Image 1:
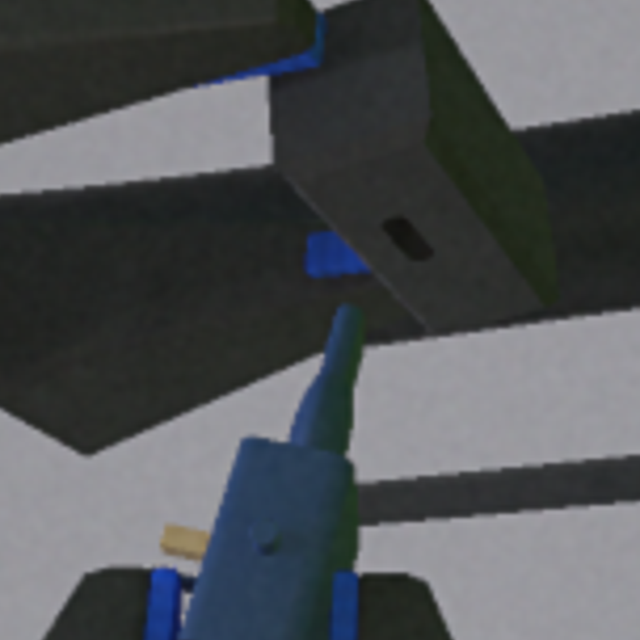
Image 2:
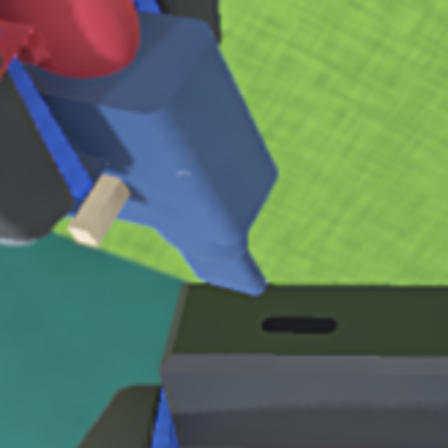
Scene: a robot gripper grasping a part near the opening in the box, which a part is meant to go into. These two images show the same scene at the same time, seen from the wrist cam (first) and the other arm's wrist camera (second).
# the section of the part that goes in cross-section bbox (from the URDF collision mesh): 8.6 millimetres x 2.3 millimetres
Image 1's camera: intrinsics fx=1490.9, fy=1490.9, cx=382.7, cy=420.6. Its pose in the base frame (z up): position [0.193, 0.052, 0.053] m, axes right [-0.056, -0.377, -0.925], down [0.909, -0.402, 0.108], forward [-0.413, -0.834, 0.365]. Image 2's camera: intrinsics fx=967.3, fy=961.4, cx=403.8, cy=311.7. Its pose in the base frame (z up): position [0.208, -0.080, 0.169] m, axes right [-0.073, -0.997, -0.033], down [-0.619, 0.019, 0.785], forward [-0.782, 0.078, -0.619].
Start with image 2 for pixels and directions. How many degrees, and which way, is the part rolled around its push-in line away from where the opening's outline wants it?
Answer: 22° clockwise.
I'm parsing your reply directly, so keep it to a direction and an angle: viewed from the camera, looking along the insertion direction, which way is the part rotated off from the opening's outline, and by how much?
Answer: clockwise 22°
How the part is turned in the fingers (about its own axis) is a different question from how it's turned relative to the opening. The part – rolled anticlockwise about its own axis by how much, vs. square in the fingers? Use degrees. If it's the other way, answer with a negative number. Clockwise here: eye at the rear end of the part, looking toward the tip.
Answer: 1
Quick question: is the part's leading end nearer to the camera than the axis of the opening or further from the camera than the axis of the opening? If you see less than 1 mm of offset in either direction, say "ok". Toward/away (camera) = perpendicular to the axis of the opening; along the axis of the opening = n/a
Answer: Nearer
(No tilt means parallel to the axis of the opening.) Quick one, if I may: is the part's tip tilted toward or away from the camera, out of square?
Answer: Away
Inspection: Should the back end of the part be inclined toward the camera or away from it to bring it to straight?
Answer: The back end should be inclined 13° away from the camera.
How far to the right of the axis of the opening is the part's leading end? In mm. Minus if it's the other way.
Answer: -6.6
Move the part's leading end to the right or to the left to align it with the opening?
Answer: Right
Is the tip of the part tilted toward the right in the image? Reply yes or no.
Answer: yes
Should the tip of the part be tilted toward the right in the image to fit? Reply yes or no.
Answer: no
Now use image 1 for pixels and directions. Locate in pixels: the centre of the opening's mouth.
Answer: (408, 239)
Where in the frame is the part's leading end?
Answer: (352, 328)
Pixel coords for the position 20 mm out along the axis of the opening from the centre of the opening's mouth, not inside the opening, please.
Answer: (428, 433)
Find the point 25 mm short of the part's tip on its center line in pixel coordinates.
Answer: (277, 586)
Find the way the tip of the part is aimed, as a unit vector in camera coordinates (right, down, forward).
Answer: [0.23, -0.87, 0.44]
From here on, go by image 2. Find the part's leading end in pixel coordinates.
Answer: (232, 279)
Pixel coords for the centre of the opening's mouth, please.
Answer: (299, 325)
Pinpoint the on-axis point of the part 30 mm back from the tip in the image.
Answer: (106, 85)
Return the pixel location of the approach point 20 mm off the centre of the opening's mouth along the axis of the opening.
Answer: (284, 188)
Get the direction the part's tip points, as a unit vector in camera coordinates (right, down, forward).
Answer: [0.18, 0.49, 0.85]
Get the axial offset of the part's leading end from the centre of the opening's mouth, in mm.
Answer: 10.9 mm
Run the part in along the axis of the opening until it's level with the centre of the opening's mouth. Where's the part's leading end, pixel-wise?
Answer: (244, 349)
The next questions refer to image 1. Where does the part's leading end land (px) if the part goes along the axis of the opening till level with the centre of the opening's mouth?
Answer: (343, 223)
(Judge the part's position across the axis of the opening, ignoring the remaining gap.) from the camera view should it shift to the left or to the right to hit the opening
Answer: to the right
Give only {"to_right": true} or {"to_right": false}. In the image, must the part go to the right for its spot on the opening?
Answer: {"to_right": true}
